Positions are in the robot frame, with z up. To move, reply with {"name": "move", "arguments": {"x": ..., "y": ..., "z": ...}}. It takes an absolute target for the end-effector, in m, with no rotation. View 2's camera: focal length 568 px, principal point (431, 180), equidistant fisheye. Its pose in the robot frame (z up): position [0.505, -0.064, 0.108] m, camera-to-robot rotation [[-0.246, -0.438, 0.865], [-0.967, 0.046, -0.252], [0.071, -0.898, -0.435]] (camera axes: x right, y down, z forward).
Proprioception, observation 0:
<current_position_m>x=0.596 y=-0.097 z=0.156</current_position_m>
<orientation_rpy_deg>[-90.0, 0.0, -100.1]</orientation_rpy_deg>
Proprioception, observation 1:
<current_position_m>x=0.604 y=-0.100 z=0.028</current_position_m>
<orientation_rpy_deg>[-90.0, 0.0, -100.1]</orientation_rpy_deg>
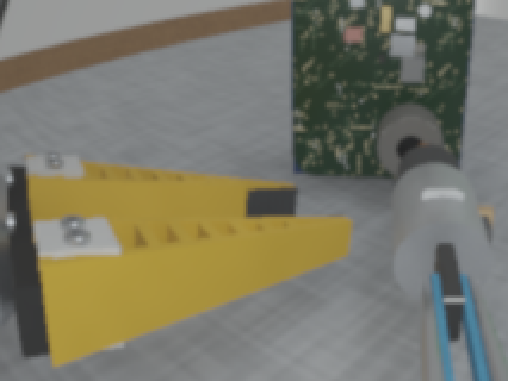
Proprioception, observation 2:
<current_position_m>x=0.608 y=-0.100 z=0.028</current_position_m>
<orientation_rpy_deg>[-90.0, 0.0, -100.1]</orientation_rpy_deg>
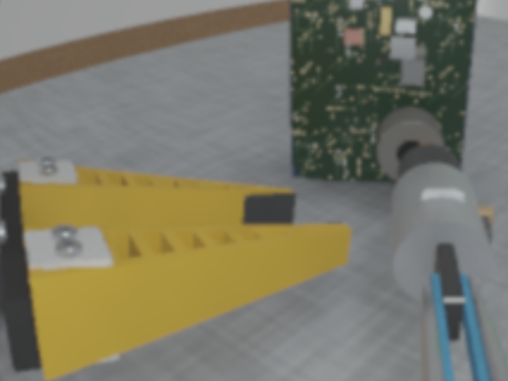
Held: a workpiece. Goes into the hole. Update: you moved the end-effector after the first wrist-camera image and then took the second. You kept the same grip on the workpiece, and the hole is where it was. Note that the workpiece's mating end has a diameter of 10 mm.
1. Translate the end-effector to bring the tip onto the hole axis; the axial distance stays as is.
{"name": "move", "arguments": {"x": 0.609, "y": -0.095, "z": 0.028}}
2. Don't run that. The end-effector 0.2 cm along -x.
{"name": "move", "arguments": {"x": 0.606, "y": -0.100, "z": 0.028}}
